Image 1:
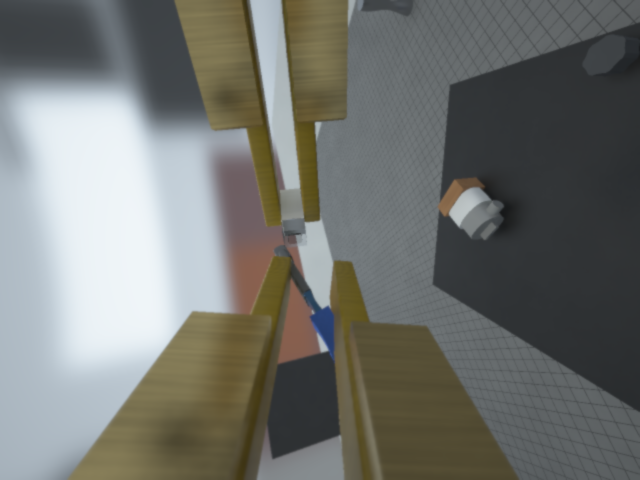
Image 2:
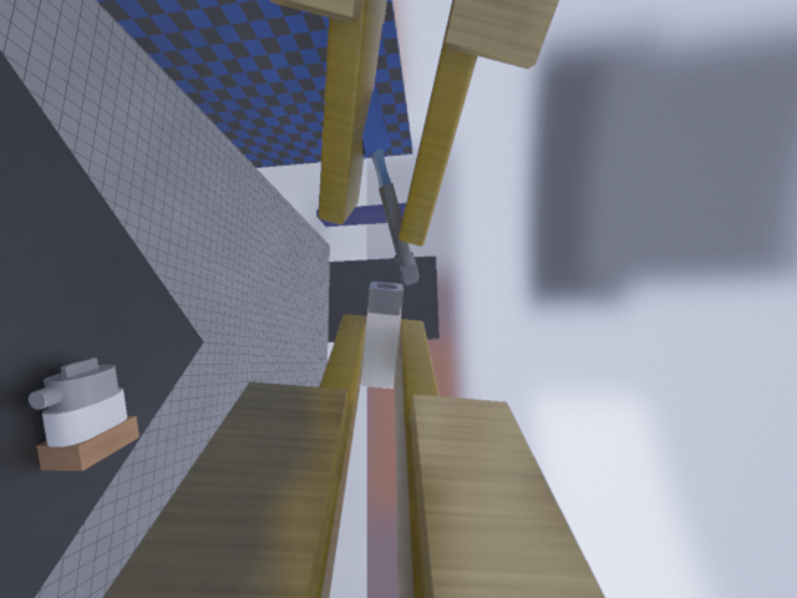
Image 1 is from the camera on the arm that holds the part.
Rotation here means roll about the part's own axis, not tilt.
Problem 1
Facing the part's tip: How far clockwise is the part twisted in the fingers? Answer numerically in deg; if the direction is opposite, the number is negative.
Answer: 17

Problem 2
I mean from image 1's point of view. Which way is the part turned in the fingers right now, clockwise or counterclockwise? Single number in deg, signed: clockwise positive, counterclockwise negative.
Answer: -17

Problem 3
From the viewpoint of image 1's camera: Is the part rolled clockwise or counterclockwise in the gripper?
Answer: counterclockwise
